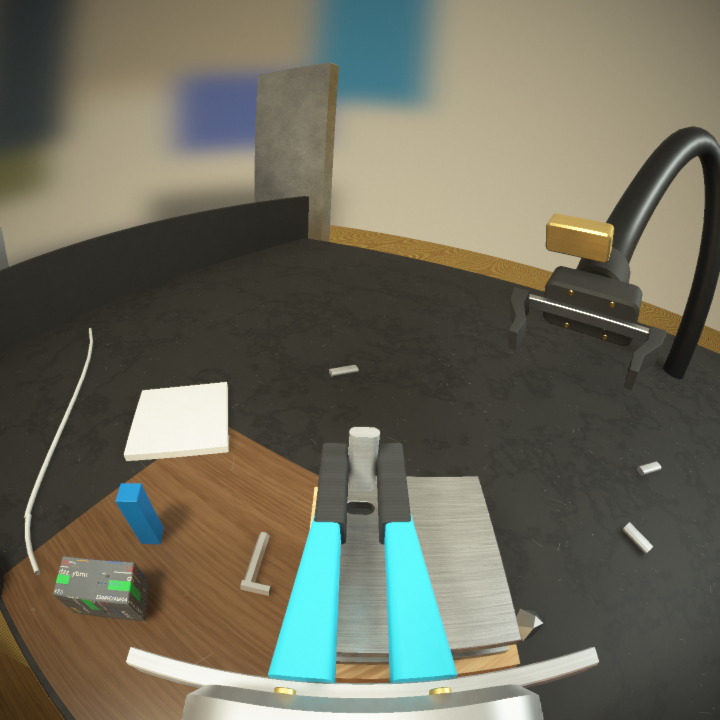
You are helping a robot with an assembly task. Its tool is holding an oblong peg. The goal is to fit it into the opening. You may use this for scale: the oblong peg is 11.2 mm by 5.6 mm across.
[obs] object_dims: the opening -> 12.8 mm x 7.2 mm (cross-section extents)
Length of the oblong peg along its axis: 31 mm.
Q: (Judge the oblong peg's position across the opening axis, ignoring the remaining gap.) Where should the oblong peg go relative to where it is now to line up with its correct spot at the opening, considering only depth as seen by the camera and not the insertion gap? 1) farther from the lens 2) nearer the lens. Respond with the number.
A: 2

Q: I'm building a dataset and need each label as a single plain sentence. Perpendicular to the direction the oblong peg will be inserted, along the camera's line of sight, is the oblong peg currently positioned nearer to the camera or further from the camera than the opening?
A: It is positioned further from the camera.
